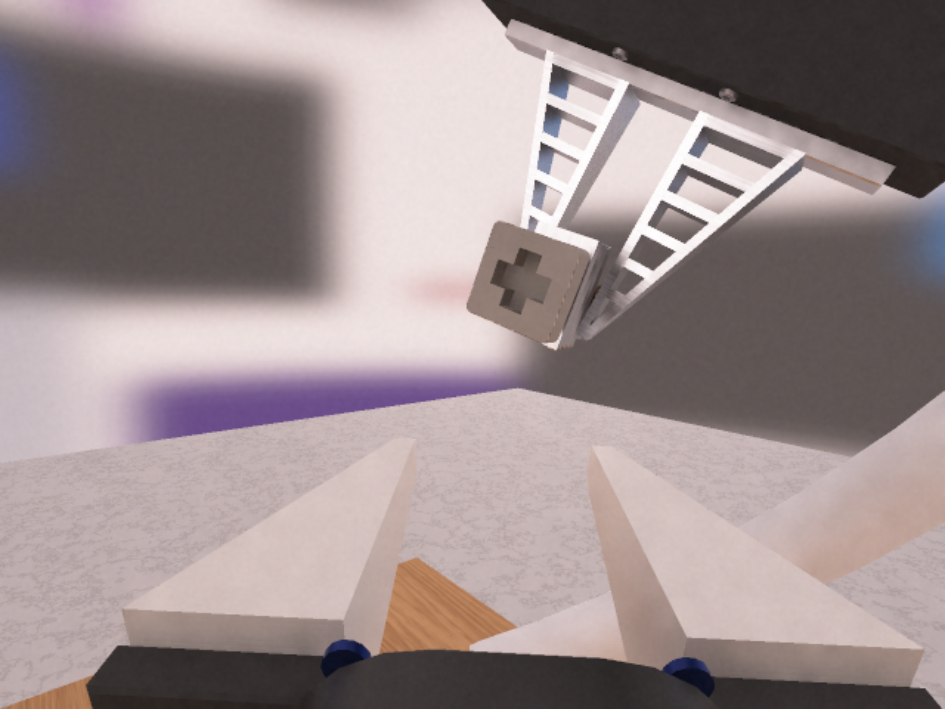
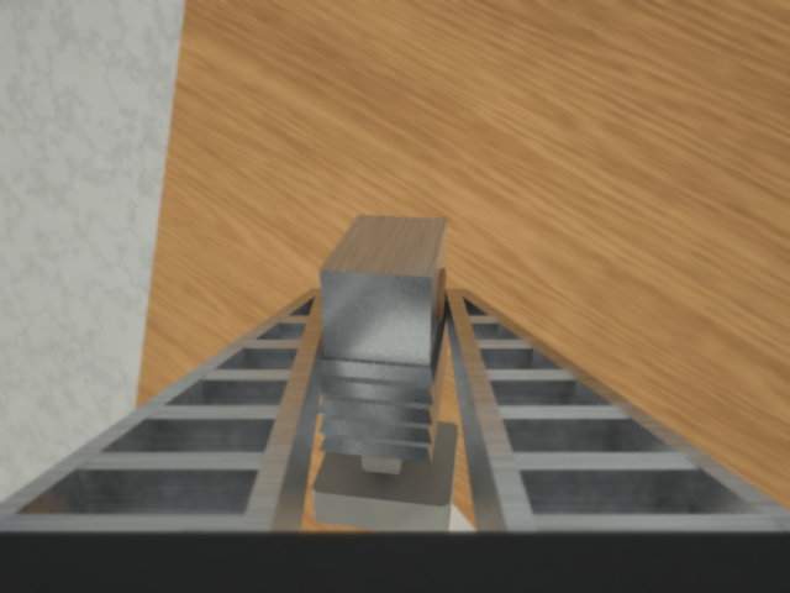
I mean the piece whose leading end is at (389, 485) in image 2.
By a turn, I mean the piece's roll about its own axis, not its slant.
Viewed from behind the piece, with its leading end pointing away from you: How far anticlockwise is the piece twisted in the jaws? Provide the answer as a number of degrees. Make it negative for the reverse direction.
-9
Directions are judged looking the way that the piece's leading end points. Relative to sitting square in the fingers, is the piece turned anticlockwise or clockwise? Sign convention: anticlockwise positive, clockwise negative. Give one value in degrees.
-9
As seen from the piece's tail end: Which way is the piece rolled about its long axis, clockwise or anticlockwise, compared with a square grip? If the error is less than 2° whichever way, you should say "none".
Clockwise
